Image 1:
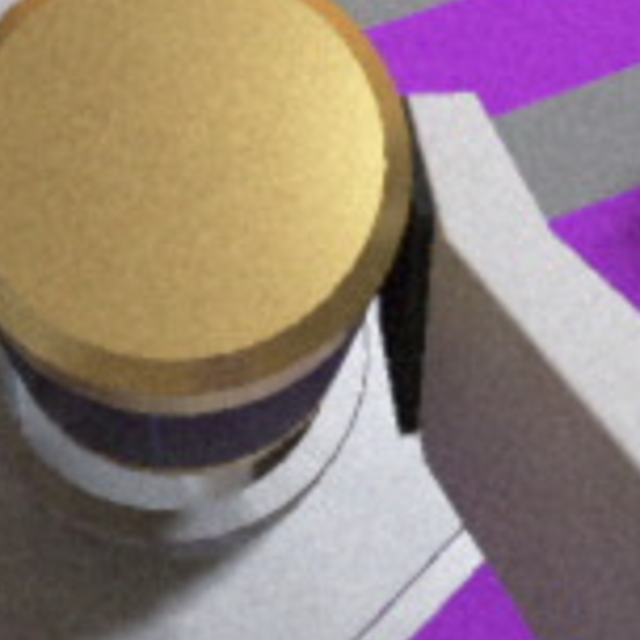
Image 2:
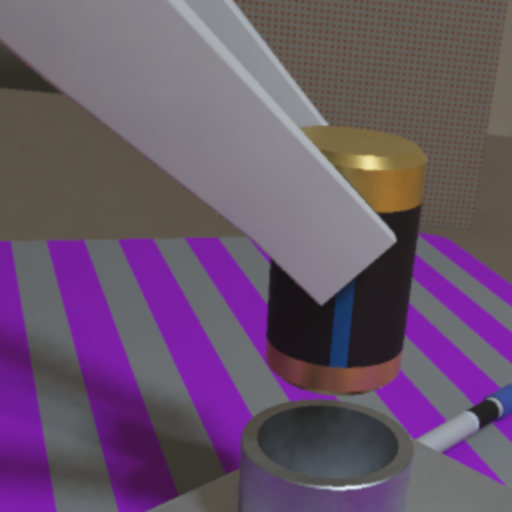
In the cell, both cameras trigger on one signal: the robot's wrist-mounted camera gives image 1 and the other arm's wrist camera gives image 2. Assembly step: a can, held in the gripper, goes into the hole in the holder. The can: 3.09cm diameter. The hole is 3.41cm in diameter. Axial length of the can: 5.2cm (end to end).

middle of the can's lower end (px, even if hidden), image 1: (178, 313)
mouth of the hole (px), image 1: (164, 345)
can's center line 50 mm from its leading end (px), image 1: (173, 159)
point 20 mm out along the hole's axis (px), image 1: (162, 305)
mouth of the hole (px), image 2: (328, 439)
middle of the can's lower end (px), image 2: (332, 368)
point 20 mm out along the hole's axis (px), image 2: (335, 365)
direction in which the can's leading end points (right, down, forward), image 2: [-0.12, 0.88, 0.46]
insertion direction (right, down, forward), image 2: [-0.12, 0.88, 0.46]
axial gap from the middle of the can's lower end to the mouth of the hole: 20 mm
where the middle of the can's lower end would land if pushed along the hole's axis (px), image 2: (325, 442)
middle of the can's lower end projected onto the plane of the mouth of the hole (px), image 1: (178, 351)
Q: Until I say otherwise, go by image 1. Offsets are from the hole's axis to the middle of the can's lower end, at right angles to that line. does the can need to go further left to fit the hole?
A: yes
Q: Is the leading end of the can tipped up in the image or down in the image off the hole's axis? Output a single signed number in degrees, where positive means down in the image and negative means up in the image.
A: 0
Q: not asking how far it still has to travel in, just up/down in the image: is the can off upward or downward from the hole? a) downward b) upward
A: a
